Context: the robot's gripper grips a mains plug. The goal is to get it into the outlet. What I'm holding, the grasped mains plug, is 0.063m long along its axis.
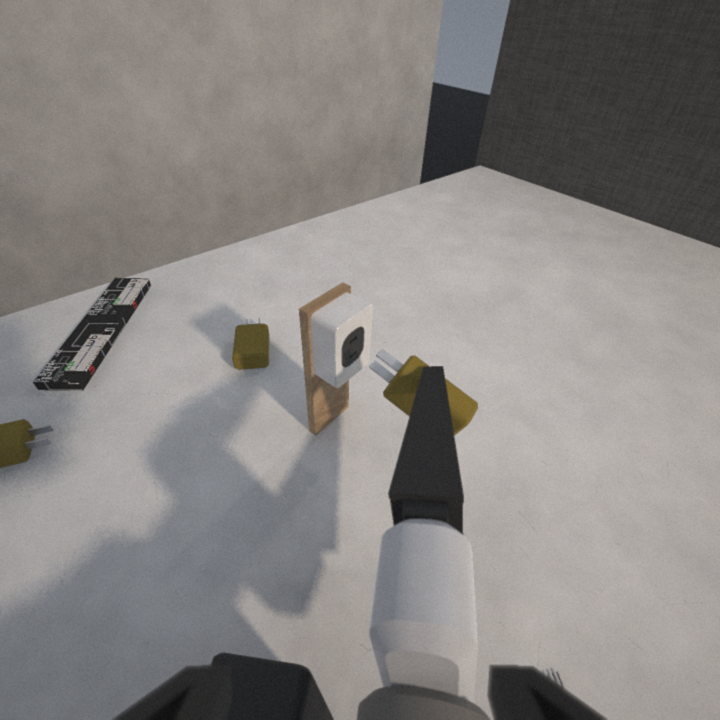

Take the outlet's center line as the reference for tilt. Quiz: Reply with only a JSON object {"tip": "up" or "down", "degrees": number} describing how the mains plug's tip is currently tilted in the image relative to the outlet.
{"tip": "up", "degrees": 8}
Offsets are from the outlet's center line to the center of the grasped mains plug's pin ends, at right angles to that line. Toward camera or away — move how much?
14.7 mm away from the camera.
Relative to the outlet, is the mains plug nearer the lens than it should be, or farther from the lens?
Nearer
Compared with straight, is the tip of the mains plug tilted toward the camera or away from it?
The tip is tilted 20° toward the camera.
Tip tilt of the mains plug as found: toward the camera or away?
As found, the tip is tilted 20° toward the camera.
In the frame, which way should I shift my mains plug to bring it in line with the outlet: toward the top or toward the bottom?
bottom
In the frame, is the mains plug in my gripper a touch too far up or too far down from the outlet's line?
up
